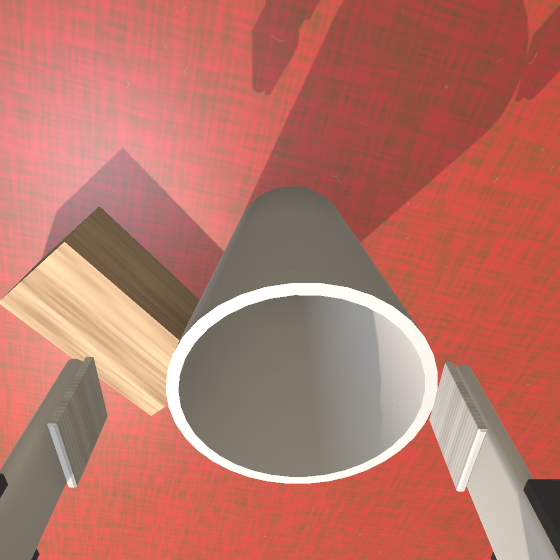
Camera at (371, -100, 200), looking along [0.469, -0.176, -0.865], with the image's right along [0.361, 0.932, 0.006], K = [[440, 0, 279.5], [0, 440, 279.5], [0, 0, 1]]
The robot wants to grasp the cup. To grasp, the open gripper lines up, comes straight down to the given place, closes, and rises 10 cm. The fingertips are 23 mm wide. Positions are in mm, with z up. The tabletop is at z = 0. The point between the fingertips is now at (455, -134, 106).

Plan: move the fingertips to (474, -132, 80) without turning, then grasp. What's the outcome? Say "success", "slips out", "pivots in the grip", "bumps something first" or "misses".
success
